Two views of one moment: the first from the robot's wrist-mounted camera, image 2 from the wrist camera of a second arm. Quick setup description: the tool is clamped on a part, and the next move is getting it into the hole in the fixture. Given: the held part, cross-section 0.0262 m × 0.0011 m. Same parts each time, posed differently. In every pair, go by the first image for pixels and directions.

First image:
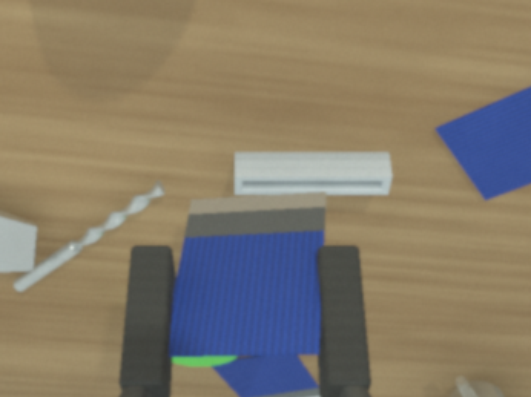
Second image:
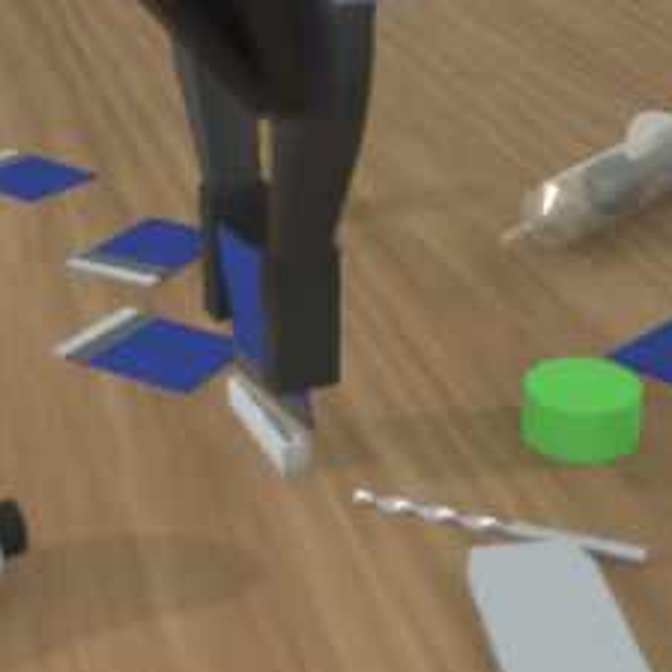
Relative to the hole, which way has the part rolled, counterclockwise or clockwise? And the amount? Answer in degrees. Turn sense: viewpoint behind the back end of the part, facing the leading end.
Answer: 10° counterclockwise
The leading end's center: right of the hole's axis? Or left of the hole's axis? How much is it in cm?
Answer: 1.07 cm left
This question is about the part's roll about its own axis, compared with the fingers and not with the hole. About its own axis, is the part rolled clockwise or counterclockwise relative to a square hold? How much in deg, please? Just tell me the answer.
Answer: 10° counterclockwise
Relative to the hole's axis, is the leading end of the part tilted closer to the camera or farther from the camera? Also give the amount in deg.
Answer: 8° farther
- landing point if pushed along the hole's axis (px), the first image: (257, 179)
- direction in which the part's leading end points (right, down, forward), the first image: [0.09, -0.78, 0.61]

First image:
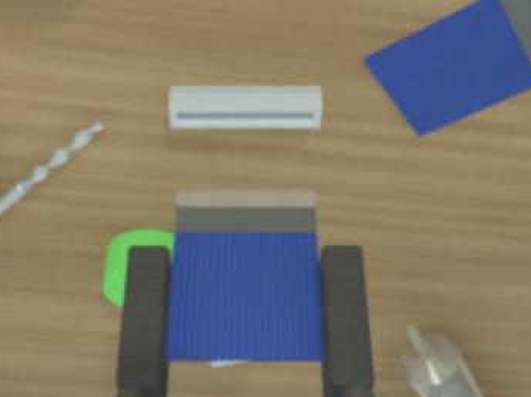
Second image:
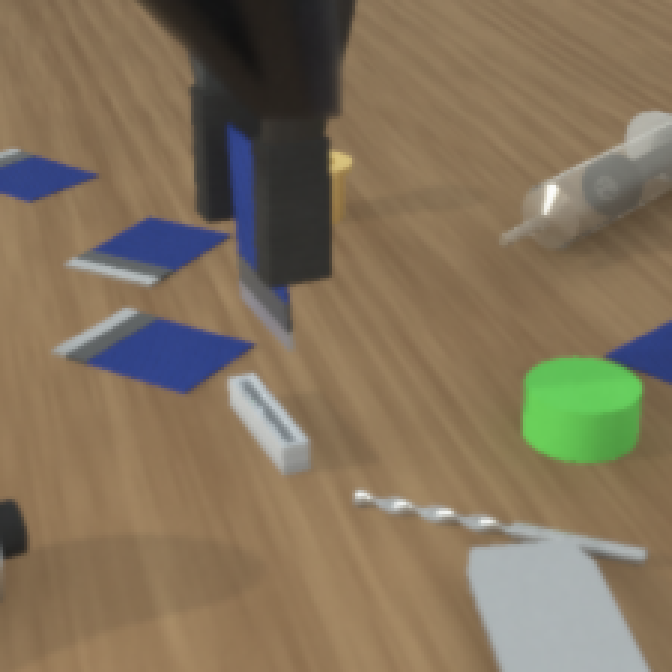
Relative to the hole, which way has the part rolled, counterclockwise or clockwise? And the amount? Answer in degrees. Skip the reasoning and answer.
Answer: 0°
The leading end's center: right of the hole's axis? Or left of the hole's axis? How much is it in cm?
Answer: 0.01 cm right
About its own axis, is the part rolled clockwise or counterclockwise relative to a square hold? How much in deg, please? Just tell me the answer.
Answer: 0°
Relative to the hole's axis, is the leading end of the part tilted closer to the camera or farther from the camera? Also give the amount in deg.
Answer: 3° farther
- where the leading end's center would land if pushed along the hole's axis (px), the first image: (246, 119)
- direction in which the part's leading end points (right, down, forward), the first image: [0.01, -0.83, 0.55]

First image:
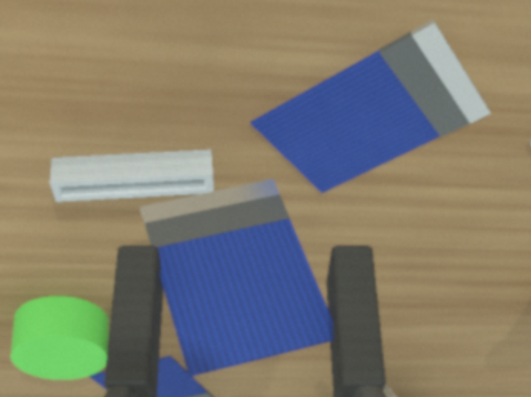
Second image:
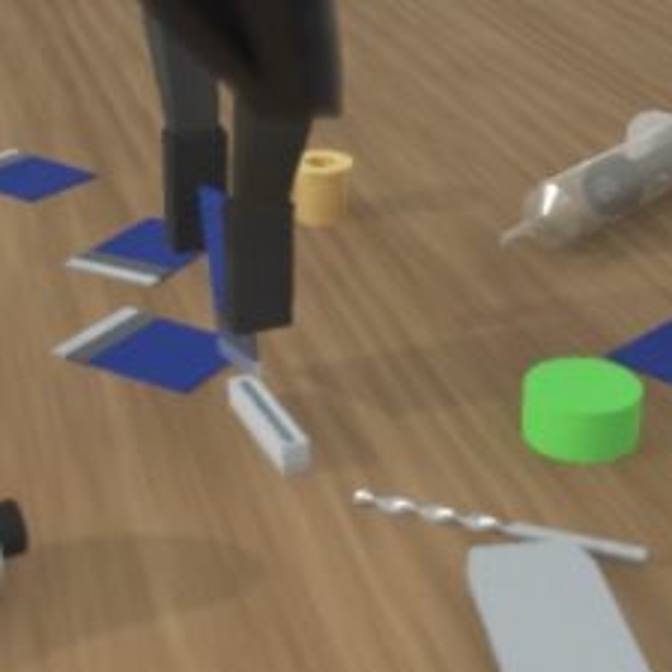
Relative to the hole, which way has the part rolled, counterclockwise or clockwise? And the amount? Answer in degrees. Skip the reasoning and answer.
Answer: 2° clockwise
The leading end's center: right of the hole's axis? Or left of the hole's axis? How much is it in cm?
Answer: 1.41 cm right
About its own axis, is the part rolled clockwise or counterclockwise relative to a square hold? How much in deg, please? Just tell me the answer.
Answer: 2° clockwise
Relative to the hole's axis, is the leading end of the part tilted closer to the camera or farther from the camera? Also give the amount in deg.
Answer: 2° farther
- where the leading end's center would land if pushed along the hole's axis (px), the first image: (207, 182)
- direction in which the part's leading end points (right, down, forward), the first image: [-0.29, -0.81, 0.51]
